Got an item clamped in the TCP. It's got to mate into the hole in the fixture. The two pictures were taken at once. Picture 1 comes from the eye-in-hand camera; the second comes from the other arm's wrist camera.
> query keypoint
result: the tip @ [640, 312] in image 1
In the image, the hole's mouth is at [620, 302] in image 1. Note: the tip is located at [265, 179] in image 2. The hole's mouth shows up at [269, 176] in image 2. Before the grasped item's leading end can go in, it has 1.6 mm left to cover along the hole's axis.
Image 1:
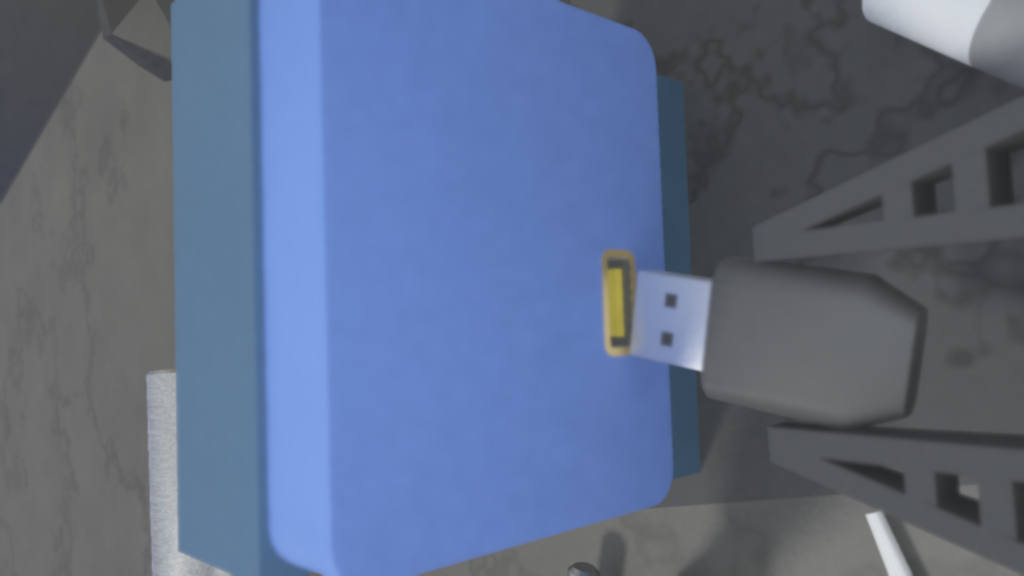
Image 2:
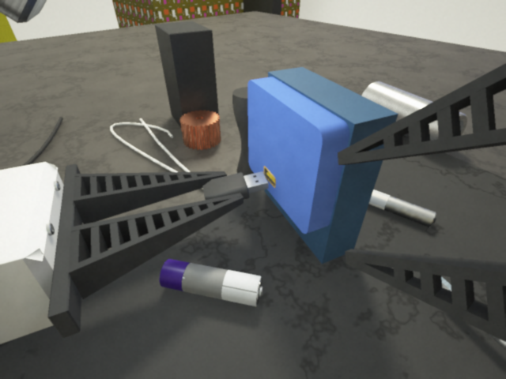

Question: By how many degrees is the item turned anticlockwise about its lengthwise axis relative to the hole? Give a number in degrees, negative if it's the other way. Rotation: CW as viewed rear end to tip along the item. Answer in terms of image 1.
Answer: 3

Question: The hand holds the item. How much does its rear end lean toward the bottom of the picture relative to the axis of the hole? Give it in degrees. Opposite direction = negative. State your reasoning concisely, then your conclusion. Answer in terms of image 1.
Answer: Tip at [640, 312]
30 mm back along its center line: [860, 352]
If it were straight, that would be at [850, 302]
The difference has a component of 51.6 px toward the bottom of the picture
At about 8.55 px/mm, that's 51.6 / 8.55 = 6.0 mm
Its rear end leans asin(6.0 / 30) = 12° that way, so its tip points toward the top of the picture
Final answer: 12

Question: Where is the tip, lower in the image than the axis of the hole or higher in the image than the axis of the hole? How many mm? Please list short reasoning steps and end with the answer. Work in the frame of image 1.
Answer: Tip at [640, 312], hole at [620, 302]
Gap along the axis ≈ 1.6 mm
Pushed straight in, it lands at [632, 312]
Its miss has a component of 10.7 px toward the bottom of the picture
Scale that way ≈ 7.04 px/mm
Offset = 10.7 / 7.04 = 1.5 mm
Final answer: lower, 1.5 mm

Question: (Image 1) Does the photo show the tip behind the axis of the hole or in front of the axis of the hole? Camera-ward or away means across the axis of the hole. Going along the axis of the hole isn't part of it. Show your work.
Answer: Image 1: tip at [640, 312], hole at [620, 302]
Image 2: tip at [265, 179], hole at [269, 176]
Let g be the gap along the axis, d the offset away from image 1's camera, and s the offset downward in image 1
s ≈ 1.5 mm
In image 1 it looks 2.8 mm out along the axis: 0.78 g + 0.62 d - 0.01 s = 2.8
In image 2 it looks 1.1 mm across the axis (down is positive): 0.79 d - 0.62 s = 1.1
Solving: g = 1.6 mm, d = 2.6 mm
Final answer: behind

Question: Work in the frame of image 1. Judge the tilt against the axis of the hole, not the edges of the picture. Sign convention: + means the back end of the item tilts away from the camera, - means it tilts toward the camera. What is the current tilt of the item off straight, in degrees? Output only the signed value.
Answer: +7

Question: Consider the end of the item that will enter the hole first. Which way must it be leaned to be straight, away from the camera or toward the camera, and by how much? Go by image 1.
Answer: Away from the camera, 7°
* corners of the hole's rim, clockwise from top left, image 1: [606, 256], [629, 258], [633, 346], [610, 348]
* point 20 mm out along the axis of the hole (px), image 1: [747, 294]
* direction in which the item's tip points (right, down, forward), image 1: [-0.77, -0.14, 0.62]
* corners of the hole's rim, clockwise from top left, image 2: [264, 167], [275, 179], [274, 186], [264, 174]
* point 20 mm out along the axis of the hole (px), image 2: [237, 185]
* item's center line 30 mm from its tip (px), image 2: [215, 192]
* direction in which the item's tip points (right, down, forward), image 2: [0.96, -0.24, 0.10]
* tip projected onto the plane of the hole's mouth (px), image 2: [268, 178]

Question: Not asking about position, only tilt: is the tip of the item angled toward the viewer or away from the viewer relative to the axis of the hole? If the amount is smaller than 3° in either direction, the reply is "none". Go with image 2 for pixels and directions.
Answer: toward

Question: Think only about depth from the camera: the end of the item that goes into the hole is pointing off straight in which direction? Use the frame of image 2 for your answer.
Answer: Toward the camera
